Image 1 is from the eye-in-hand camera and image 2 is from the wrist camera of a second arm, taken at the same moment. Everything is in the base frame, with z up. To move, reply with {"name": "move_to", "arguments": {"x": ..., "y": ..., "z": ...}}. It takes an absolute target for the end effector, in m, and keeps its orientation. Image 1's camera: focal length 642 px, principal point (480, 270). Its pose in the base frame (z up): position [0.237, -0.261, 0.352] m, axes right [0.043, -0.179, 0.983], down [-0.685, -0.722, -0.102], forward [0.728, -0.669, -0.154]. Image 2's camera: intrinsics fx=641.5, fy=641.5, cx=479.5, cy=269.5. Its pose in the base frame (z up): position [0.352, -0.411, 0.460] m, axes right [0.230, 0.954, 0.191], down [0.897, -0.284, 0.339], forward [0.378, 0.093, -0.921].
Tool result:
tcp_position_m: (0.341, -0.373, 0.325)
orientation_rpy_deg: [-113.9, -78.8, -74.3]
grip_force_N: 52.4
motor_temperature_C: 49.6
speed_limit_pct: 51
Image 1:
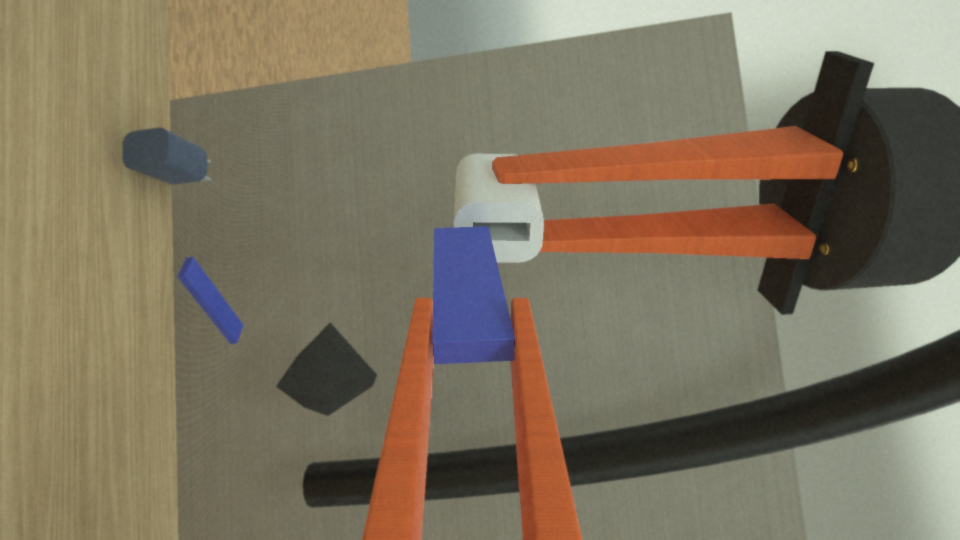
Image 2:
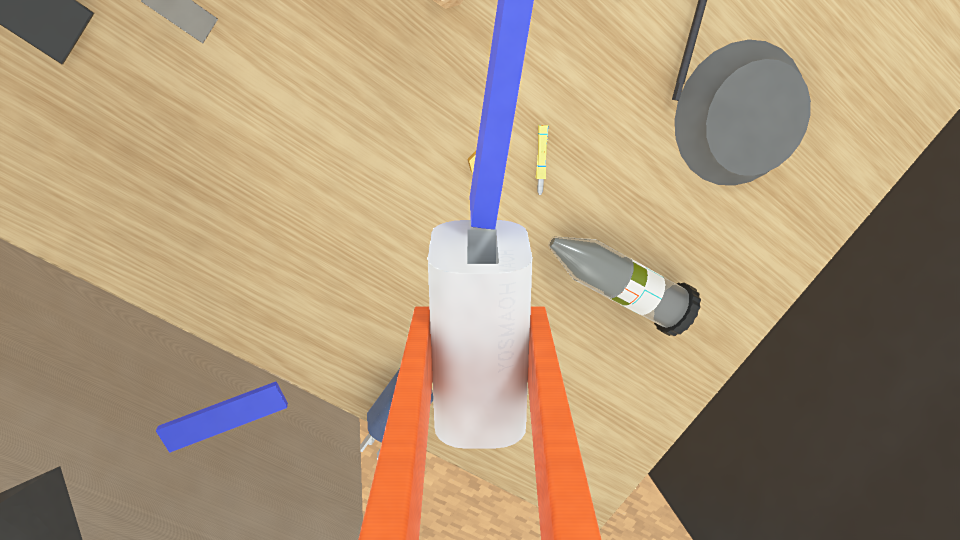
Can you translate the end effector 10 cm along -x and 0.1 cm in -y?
{"name": "move_to", "arguments": {"x": 0.241, "y": -0.374, "z": 0.325}}

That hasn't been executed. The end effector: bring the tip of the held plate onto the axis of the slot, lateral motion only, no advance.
{"name": "move_to", "arguments": {"x": 0.342, "y": -0.376, "z": 0.338}}
